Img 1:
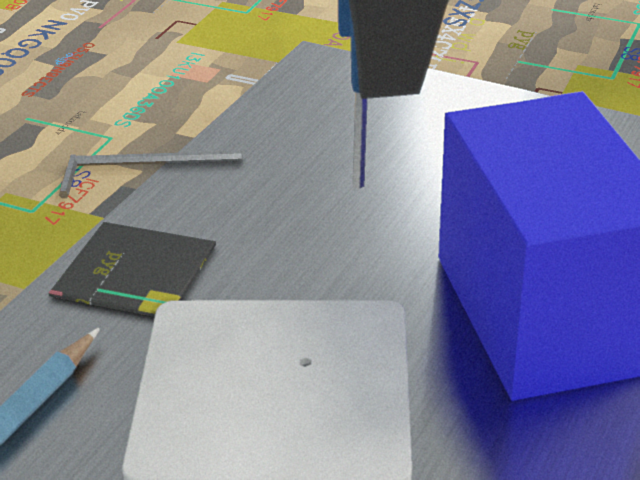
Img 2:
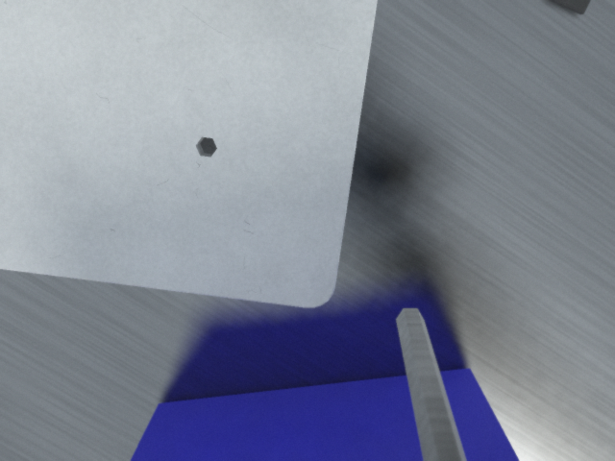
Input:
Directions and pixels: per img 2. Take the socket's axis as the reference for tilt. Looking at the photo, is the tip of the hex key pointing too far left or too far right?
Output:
It's pointing too far right.
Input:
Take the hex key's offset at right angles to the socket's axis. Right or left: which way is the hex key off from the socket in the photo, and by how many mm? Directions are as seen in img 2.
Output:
Right, 34.8 mm
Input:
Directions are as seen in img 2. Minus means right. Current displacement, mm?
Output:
-34.8 mm
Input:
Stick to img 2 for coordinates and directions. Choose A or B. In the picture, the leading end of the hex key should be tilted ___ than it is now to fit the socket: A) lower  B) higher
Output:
A
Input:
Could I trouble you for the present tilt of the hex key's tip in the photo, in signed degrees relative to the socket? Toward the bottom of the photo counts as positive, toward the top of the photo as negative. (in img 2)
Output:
-1.6°
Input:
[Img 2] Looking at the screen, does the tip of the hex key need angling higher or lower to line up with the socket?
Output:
Lower
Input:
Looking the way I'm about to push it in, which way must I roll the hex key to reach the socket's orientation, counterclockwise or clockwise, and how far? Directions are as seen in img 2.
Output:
Clockwise, 7.5°.
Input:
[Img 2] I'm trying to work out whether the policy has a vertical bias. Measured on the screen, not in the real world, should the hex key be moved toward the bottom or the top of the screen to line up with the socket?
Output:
Top
